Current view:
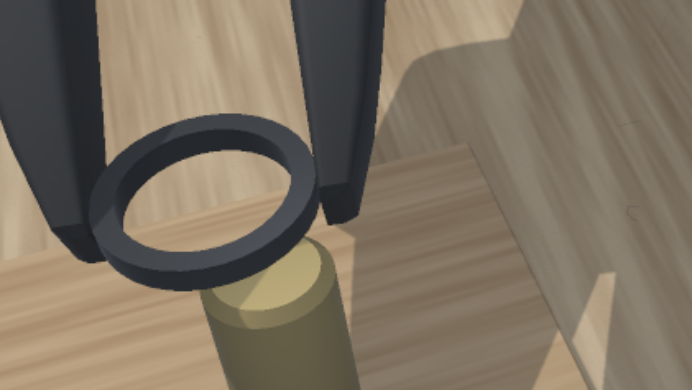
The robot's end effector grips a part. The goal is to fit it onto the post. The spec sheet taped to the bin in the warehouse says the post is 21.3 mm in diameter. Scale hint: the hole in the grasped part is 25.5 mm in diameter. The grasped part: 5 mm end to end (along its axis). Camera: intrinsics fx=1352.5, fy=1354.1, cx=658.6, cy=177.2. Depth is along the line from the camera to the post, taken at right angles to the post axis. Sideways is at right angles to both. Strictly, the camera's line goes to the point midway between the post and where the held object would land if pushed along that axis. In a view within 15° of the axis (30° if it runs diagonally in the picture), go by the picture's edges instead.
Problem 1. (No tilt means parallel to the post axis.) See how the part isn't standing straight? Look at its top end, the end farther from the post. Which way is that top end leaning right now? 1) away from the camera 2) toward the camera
2

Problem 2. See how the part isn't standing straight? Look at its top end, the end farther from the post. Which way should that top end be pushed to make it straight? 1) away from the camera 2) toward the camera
1

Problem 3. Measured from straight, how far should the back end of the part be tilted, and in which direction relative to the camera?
2°, away from the camera

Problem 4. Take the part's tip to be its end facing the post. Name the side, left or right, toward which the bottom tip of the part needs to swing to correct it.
left

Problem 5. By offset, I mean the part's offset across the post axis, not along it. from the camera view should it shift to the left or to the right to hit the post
to the right
